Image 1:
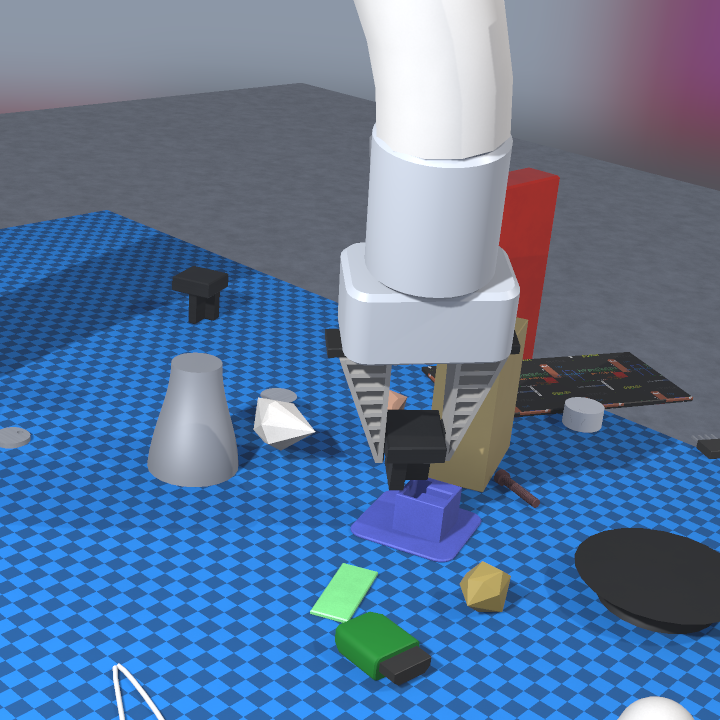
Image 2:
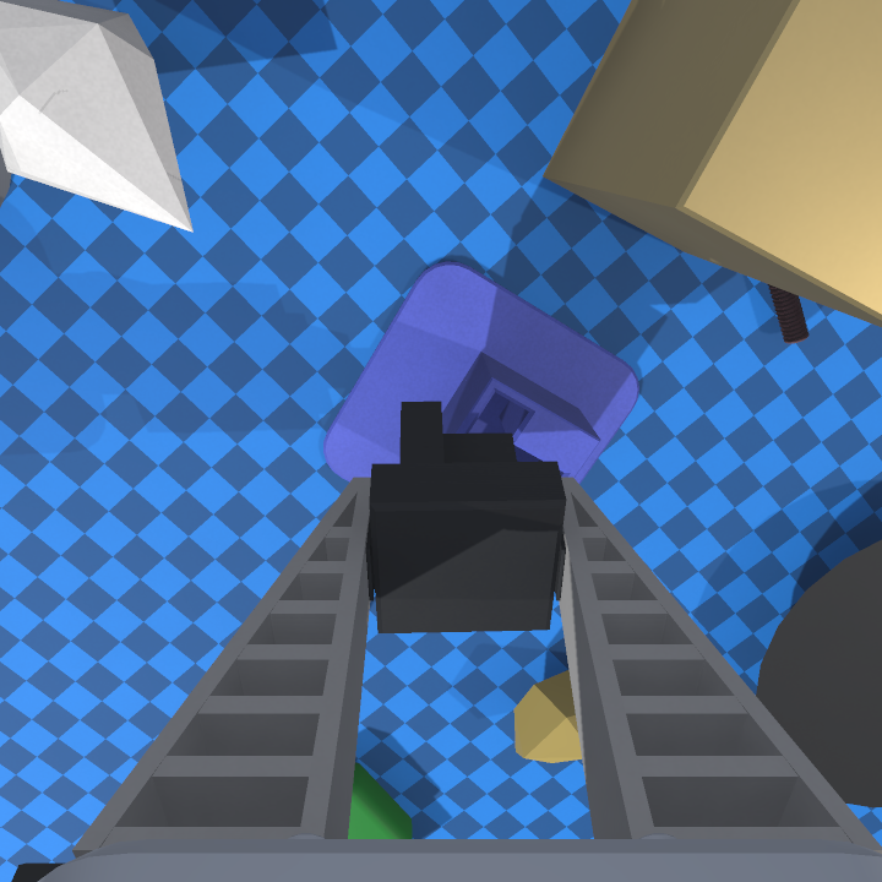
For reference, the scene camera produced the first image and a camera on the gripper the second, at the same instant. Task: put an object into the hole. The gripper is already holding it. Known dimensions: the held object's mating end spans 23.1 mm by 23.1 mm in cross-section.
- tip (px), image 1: (406, 477)
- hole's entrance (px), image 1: (429, 490)
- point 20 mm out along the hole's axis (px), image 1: (433, 459)
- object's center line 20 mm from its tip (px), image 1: (410, 452)
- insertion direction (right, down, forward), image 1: [-0.09, 0.92, 0.38]
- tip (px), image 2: (456, 442)
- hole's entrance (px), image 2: (511, 463)
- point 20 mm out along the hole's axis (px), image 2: (525, 501)
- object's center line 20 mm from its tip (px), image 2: (461, 505)
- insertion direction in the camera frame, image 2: [-0.06, -0.35, 0.94]
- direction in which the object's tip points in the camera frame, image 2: [-0.03, -0.60, 0.80]
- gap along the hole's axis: 4 mm
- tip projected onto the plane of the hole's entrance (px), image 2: (455, 435)
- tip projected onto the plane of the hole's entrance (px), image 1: (405, 484)
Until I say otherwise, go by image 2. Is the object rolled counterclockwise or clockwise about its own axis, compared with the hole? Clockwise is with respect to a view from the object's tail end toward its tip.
counterclockwise
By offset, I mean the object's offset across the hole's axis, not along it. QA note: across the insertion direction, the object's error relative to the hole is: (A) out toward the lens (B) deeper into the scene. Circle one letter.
A
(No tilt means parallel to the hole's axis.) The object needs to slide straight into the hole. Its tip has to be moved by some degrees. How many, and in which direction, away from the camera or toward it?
15 degrees, away from the camera.
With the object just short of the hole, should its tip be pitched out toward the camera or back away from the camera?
Back away from the camera
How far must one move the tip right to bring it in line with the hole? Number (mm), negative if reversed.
10
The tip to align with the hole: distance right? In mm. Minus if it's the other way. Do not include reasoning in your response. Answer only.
10
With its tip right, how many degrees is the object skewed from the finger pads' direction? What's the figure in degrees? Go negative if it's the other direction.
-2
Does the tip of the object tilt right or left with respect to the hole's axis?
right
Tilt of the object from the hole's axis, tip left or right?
right
